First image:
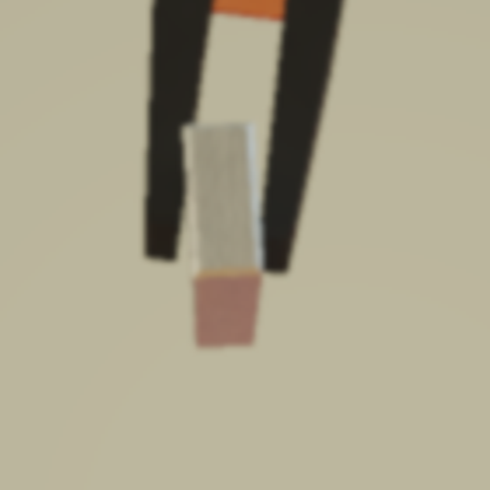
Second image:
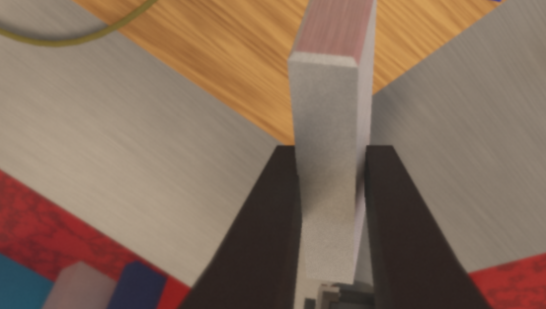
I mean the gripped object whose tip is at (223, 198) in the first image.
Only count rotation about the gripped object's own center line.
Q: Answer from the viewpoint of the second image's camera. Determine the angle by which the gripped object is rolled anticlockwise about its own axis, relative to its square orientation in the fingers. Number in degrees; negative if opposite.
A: -10
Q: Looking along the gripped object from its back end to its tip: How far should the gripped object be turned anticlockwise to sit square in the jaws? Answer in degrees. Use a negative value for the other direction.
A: 10
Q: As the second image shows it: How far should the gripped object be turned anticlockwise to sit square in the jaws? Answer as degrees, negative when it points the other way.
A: 10
